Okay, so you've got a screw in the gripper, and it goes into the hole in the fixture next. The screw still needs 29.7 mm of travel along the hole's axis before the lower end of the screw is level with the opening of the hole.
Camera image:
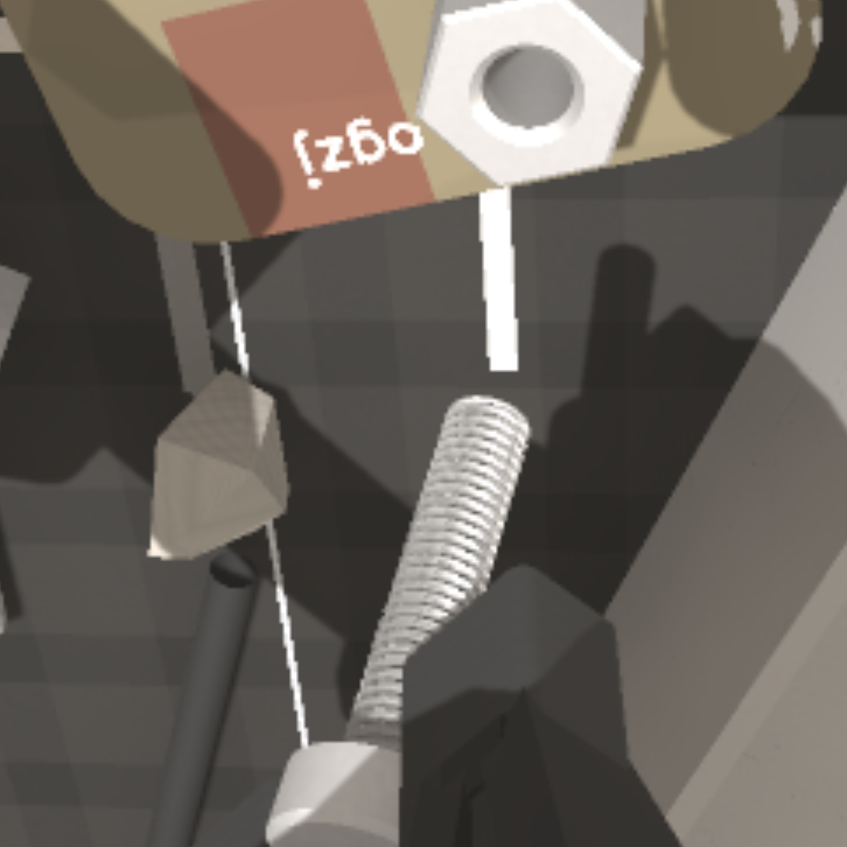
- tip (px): (489, 421)
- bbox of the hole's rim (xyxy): [481, 55, 572, 135]
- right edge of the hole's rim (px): (572, 100)
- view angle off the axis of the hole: 32°
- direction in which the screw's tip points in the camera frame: [0.25, -0.81, 0.53]
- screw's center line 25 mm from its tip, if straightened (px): (452, 756)
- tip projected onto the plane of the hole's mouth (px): (521, 130)
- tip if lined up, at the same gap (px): (494, 385)

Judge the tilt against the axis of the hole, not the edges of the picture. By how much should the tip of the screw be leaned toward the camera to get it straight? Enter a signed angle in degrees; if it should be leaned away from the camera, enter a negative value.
-13°

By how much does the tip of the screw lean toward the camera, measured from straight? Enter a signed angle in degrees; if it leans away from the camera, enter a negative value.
13°

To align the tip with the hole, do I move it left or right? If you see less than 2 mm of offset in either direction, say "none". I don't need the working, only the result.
none

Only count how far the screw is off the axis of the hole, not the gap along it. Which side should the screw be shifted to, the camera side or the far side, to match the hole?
The camera side, 2.7 mm.
